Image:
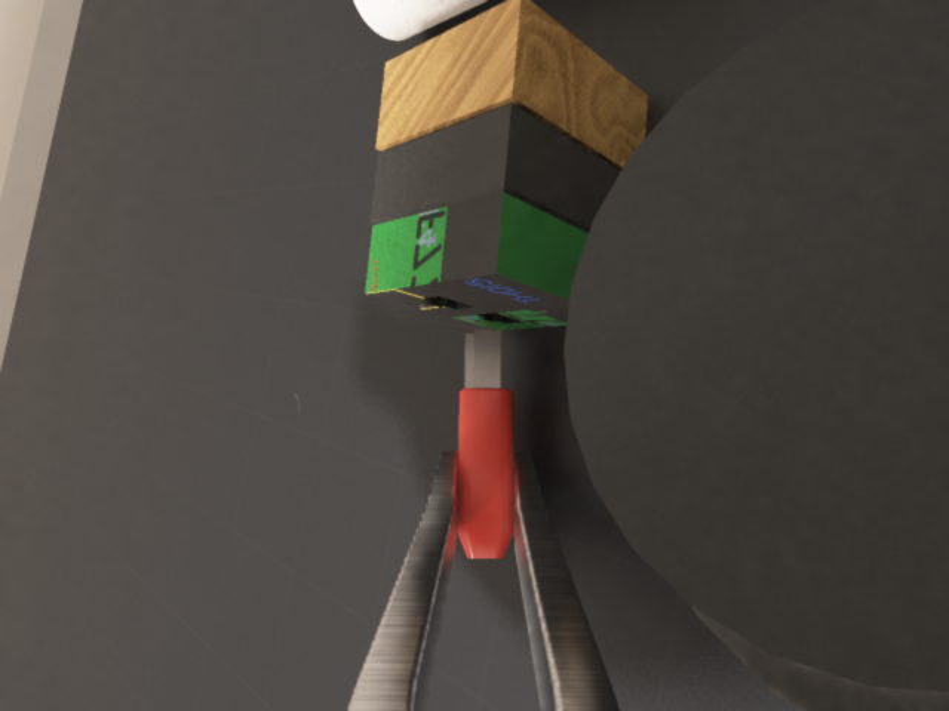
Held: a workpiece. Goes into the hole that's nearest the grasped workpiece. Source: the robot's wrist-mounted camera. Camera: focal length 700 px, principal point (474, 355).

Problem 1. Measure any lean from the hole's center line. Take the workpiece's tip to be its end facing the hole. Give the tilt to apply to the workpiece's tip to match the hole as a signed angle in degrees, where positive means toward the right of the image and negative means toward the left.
+5°

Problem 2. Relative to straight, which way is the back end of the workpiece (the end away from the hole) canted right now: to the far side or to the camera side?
Camera side

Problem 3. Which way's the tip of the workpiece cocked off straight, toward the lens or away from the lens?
Away

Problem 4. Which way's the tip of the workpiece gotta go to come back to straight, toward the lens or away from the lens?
Toward

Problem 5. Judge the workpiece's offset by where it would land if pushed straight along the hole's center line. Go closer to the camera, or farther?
Closer.

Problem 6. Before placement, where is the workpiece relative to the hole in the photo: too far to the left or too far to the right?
It's too far to the left.
